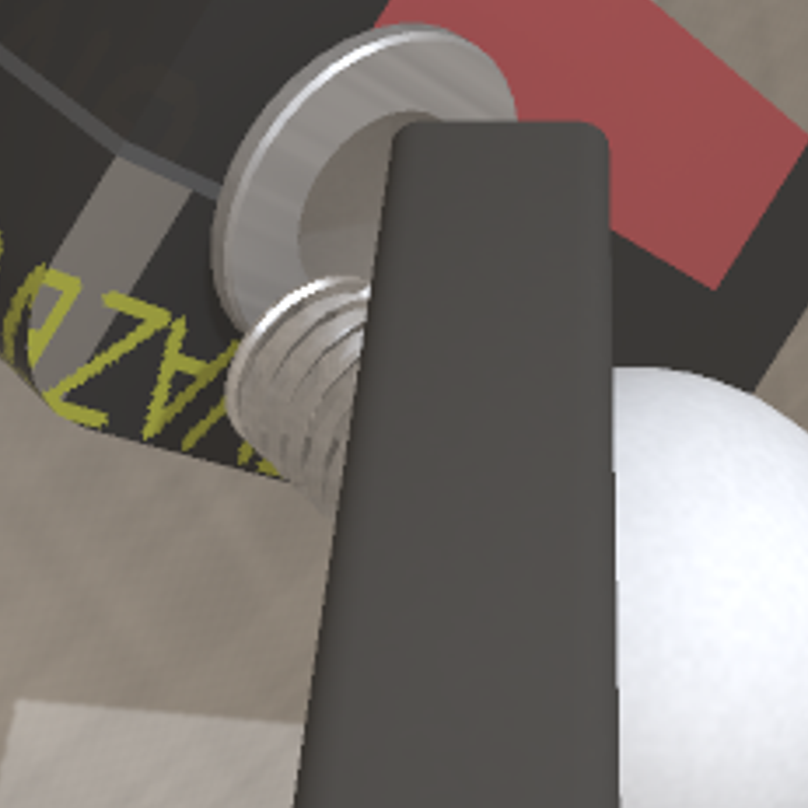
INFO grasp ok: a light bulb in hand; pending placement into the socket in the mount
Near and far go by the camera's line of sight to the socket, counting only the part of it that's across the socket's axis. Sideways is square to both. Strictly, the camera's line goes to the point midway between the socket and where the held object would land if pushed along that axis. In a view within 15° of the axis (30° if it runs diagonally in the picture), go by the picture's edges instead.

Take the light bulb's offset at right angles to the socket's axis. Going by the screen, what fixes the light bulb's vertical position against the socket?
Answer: Bring it higher
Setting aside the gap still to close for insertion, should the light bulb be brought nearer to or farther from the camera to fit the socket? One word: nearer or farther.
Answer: farther
